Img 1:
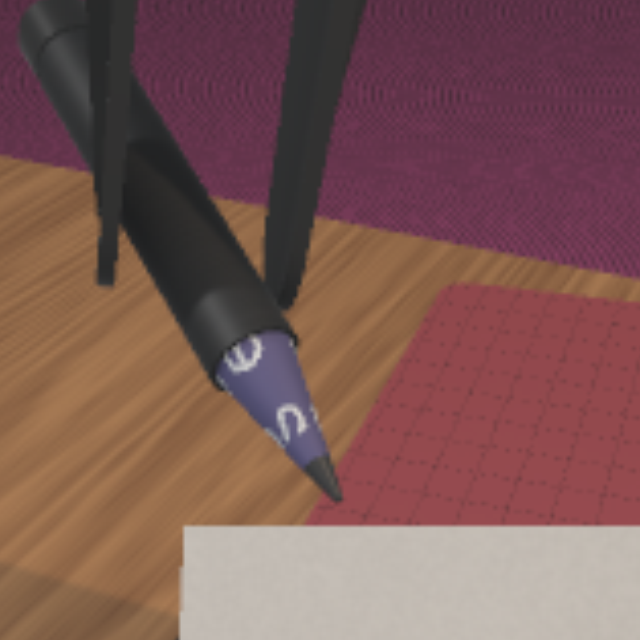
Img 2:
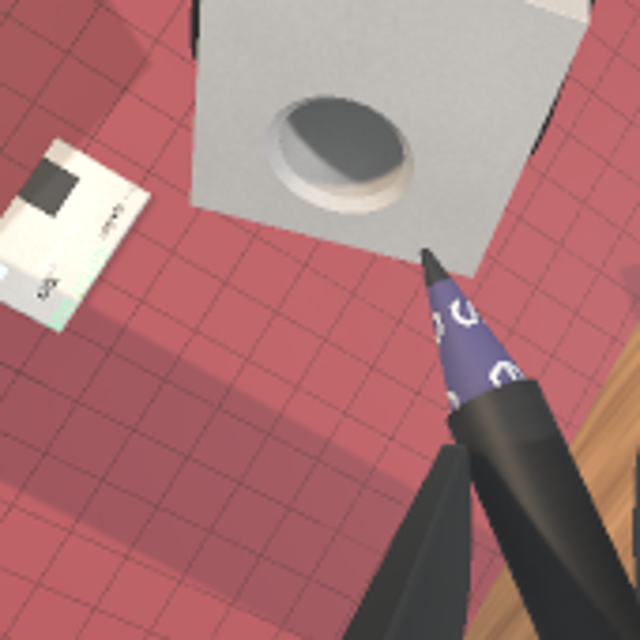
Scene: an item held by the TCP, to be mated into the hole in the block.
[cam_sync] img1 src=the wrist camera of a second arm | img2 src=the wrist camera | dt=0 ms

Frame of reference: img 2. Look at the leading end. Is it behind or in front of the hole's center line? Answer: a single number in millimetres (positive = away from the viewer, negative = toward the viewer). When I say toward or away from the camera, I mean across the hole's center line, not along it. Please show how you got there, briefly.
Img 2: leading end at (424, 250), hole at (340, 158)
Img 1: leading end at (338, 500), hole at (445, 563)
Let g be the gap along the axis, d the offset away from img 2's camera, and s the offset to the right in img 2
s ≈ 12.4 mm
In img 2 it looks 8.3 mm out along the axis: 0.66 g + 0.75 d - 0.06 s = 8.3
In img 1 it looks 7.5 mm out along the axis: 0.99 g - 0.11 d + 0.01 s = 7.5
Solving: g = 8.0 mm, d = 5.0 mm
Answer: 5.0
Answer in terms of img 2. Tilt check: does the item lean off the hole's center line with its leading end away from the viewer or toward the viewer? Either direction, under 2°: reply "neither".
toward
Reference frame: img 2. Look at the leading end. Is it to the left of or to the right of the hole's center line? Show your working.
Leading end at (424, 250), hole at (340, 158)
Gap along the axis ≈ 8.0 mm
Pushed straight in, it lands at (429, 207)
Its miss has a component of 96.4 px to the right
Scale that way ≈ 7.79 px/mm
Offset = 96.4 / 7.79 = 12.4 mm
Answer: right
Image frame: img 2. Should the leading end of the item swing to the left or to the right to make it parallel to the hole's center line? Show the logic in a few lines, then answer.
Leading end at (424, 250)
50 mm back along its center line: (587, 615)
If it were straight, that would be at (375, 629)
The difference has a component of 230.0 px to the right
At about 9.29 px/mm, that's 230.0 / 9.29 = 24.8 mm
Its rear end leans asin(24.8 / 50) = 30° that way, so its leading end points to the left
Answer: right
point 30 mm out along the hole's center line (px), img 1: (445, 313)
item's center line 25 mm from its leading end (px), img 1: (245, 344)
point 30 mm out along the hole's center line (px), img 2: (297, 343)
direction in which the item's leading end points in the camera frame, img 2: [-0.41, -0.88, 0.24]
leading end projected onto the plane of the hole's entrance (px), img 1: (337, 566)
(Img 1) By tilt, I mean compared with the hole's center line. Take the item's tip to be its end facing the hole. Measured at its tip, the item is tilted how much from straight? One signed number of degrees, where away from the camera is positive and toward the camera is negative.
-12°
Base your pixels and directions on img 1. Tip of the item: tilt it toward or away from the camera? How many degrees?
Away, 12°
